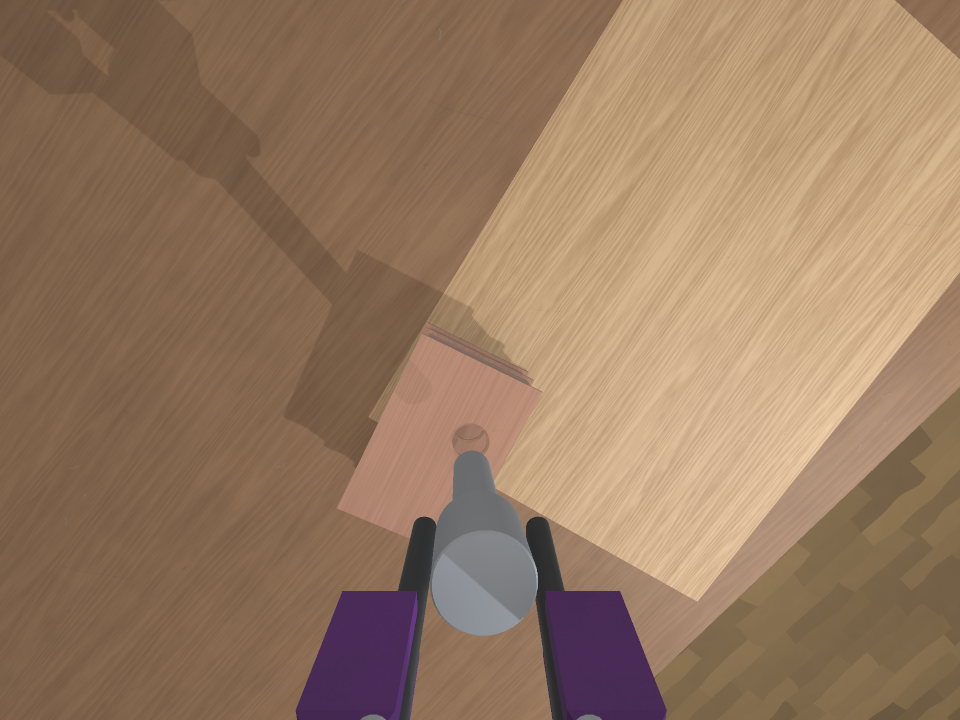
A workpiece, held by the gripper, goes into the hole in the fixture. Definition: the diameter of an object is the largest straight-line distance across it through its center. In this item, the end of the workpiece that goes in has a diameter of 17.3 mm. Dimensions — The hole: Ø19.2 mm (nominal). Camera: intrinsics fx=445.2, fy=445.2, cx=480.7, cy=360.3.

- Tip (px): (471, 468)
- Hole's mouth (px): (469, 442)
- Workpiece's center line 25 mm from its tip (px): (473, 486)
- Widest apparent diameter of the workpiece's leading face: 37 px
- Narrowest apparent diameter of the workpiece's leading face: 36 px
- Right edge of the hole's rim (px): (486, 440)
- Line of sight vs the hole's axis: 22°
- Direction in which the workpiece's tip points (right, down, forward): [-0.05, -0.05, 1.00]
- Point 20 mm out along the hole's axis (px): (470, 457)
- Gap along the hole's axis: 34.9 mm
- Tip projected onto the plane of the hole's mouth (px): (469, 440)
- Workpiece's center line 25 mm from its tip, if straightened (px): (473, 494)
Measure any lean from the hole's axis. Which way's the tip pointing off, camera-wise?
Away from the camera.
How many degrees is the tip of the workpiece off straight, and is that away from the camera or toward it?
9°, away from the camera
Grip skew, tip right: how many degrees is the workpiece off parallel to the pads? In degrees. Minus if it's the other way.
-3
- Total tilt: 9°
